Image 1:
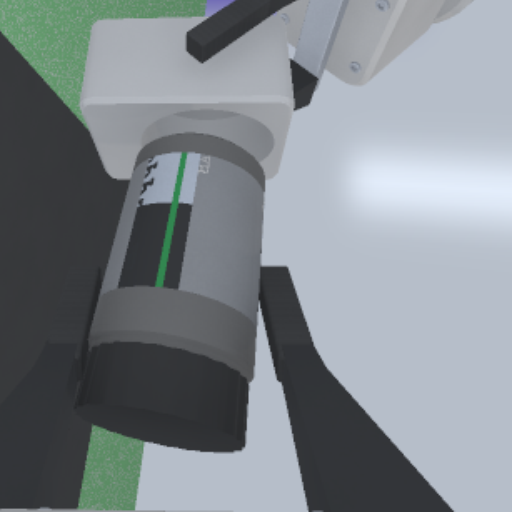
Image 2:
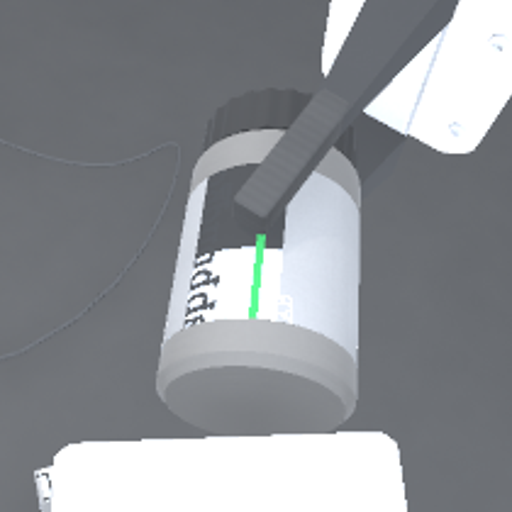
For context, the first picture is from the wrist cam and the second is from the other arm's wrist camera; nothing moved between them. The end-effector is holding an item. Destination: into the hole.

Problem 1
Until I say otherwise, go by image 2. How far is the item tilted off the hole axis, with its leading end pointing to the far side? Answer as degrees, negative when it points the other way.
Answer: -8
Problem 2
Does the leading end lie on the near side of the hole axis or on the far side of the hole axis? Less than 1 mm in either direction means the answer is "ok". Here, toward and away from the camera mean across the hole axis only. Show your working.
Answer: Image 2: leading end at (253, 407), hole at (226, 468)
Image 1: leading end at (199, 170), hole at (206, 145)
Let g be the gap along the axis, d the offset away from image 2's camera, and s the offset to the right in image 2
s ≈ 5.9 mm
In image 2 it looks 11.5 mm out along the axis: 0.98 g - 0.19 d = 11.5
In image 1 it looks -2.1 mm across the axis (right is positive): -1.0 d + 0.07 s = -2.1
Solving: g = 12.2 mm, d = 2.5 mm
Answer: far side
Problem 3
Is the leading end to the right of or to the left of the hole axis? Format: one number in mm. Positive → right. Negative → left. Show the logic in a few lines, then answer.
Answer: Leading end at (253, 407), hole at (226, 468)
Gap along the axis ≈ 12.2 mm
Pushed straight in, it lands at (258, 469)
Its miss has a component of 31.2 px right
Scale that way ≈ 5.27 px/mm
Offset = 31.2 / 5.27 = 5.9 mm
Answer: 5.9
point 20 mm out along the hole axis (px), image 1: (206, 201)
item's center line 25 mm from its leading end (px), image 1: (188, 243)
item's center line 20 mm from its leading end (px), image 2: (262, 320)
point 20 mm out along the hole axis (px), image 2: (221, 367)
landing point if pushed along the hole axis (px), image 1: (200, 136)
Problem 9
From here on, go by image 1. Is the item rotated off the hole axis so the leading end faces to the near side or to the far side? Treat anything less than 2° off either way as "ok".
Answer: far side
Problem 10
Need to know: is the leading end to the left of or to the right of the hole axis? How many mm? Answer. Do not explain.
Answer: 2.2 mm left
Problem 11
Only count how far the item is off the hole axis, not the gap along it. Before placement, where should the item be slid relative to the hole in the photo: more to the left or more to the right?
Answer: It should be slid more to the right.
